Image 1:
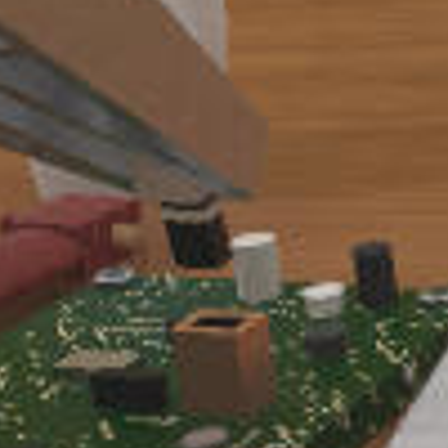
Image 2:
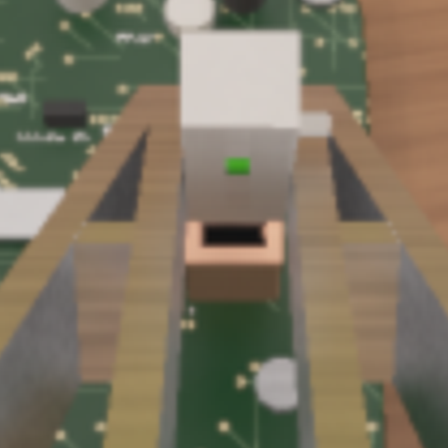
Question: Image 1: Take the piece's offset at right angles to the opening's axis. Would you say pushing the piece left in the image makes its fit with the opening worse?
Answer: Yes
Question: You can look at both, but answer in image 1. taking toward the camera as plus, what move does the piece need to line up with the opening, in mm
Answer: -1 mm
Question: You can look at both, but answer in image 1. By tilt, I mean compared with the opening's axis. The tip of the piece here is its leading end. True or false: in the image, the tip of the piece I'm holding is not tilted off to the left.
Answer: True
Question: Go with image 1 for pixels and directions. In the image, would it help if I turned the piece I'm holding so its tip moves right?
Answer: No
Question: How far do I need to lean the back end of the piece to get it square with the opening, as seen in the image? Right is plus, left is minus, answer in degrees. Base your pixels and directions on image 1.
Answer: 5°
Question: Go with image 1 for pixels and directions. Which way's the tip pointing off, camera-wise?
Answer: Away from the camera.
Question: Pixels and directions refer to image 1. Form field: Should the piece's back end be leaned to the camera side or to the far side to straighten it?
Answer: The back end should be leaned 8° to the far side.
